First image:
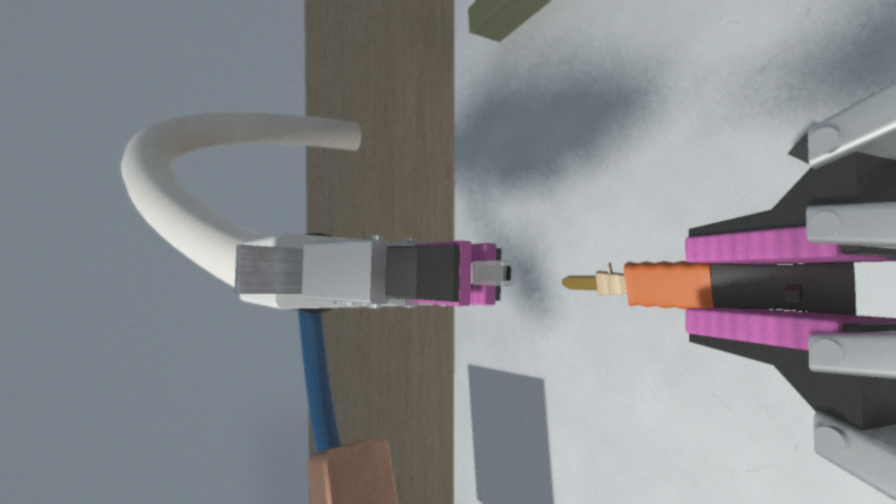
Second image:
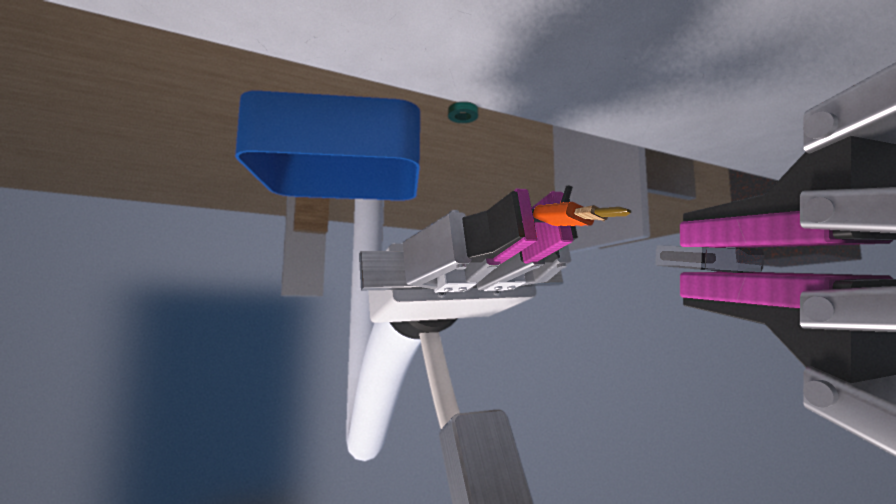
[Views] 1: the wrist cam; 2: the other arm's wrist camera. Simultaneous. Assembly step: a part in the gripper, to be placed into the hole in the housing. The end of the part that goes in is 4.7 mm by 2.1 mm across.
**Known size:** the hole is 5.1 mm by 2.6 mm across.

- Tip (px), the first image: (562,282)
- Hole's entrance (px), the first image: (508,273)
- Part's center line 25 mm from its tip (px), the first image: (640,284)
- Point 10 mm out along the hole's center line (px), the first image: (534,273)
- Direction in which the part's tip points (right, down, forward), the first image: [-0.68, 0.02, 0.74]
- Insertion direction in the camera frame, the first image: [-0.68, 0.02, 0.74]
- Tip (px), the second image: (629,211)
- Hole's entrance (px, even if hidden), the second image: (666,255)
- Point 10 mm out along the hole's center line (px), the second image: (638,253)
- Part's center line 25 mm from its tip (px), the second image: (575,214)
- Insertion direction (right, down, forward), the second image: [0.37, 0.06, -0.93]
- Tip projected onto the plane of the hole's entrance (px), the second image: (662,209)
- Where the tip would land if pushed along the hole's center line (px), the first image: (532,281)
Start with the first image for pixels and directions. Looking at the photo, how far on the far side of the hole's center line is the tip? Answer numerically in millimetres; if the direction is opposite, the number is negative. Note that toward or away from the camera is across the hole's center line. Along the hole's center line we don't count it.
12.9
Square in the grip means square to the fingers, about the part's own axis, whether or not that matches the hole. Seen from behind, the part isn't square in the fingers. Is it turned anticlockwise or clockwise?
anticlockwise
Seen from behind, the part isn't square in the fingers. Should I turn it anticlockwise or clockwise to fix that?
clockwise
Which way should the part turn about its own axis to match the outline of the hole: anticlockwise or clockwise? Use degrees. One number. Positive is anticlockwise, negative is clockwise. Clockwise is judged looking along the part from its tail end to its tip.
-17.5
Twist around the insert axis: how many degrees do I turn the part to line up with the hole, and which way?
17.5°, clockwise
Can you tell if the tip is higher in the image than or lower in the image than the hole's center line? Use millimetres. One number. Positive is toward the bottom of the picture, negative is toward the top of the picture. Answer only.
2.7
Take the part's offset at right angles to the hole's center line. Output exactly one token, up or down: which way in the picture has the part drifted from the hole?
down
